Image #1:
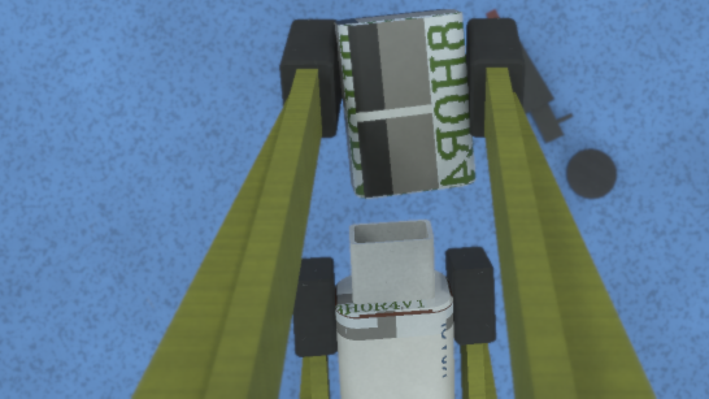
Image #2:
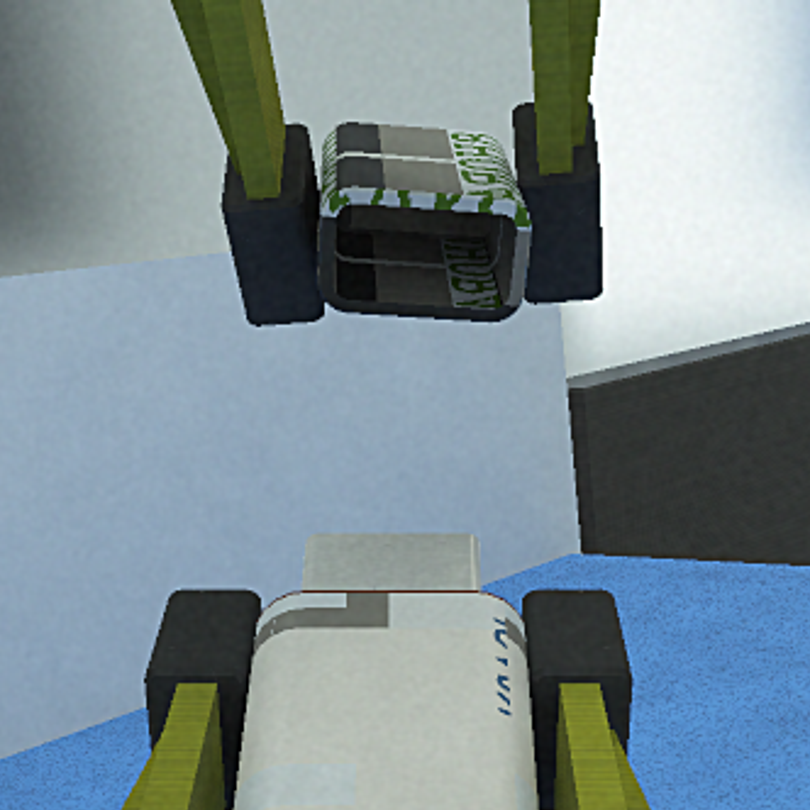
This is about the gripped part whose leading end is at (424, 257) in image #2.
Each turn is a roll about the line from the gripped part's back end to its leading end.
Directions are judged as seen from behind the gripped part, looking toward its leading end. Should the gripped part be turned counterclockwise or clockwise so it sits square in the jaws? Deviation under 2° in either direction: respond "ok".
Clockwise
